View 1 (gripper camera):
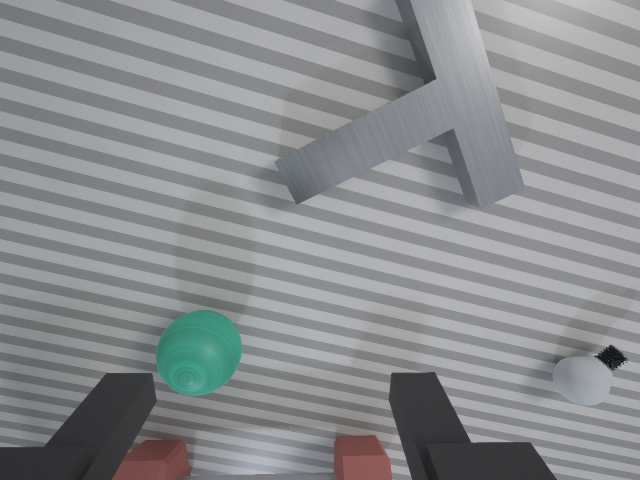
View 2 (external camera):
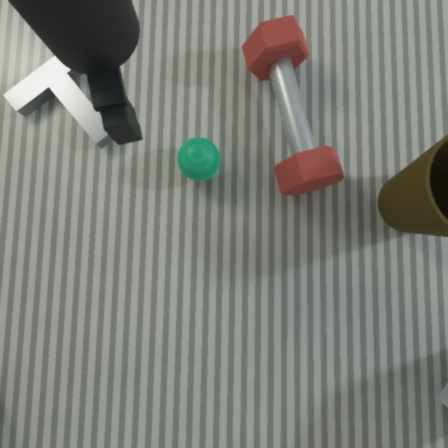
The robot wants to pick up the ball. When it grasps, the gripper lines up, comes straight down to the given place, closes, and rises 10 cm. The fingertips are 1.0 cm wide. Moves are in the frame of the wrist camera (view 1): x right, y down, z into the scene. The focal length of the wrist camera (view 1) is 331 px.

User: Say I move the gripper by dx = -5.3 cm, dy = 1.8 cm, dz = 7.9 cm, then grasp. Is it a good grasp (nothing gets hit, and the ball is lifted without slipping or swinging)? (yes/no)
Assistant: yes
